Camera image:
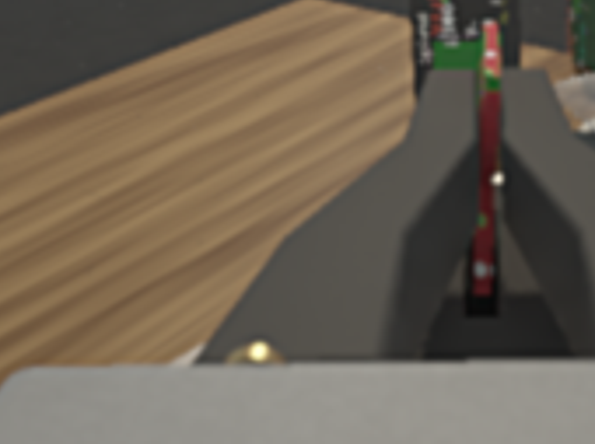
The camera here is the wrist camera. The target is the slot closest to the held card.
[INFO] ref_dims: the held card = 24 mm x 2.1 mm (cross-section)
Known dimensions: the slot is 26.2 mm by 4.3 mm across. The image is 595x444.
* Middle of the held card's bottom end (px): x=481, y=248
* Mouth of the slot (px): x=481, y=258
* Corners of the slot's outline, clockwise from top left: x=469, y=211, x=495, y=211, x=496, y=315, x=464, y=315
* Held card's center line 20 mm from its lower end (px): x=488, y=123
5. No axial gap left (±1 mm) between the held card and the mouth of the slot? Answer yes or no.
Yes
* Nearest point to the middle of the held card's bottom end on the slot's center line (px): x=481, y=253
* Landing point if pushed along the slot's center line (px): x=482, y=253
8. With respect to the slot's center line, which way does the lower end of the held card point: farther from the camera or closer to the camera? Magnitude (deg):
3° closer
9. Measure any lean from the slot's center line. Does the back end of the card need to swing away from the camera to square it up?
No
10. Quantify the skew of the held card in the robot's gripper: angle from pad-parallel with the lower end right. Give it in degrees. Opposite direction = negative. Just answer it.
-4
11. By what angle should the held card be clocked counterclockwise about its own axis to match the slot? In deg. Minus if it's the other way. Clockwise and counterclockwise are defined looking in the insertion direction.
-1
